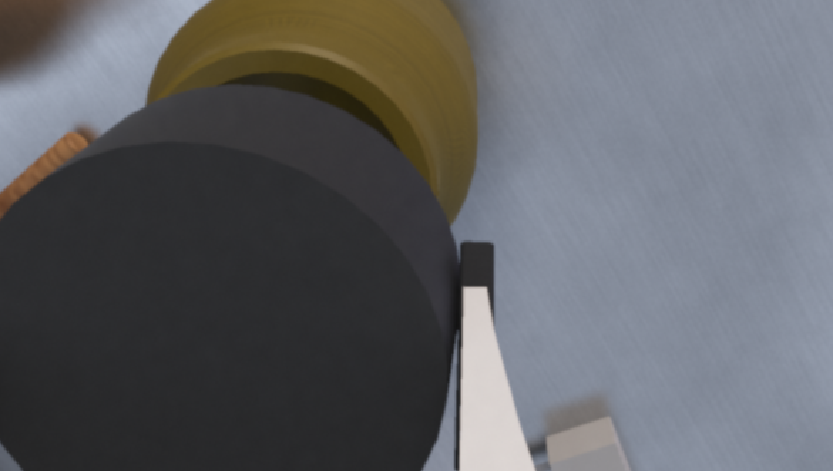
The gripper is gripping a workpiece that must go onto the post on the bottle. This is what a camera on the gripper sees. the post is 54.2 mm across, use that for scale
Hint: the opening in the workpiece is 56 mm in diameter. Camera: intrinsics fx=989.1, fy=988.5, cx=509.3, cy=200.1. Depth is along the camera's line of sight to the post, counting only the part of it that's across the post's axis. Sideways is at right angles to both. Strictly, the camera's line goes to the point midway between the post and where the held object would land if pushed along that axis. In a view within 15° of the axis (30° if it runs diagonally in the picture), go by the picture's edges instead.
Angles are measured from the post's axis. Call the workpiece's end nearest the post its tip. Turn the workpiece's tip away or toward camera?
away
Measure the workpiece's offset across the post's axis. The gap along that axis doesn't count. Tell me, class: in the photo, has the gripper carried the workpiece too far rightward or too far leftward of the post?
It has carried it too far rightward.
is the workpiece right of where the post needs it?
yes
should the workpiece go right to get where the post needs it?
no
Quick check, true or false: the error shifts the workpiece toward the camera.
False
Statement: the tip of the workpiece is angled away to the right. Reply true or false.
true
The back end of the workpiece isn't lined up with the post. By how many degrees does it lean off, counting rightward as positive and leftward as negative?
-2°
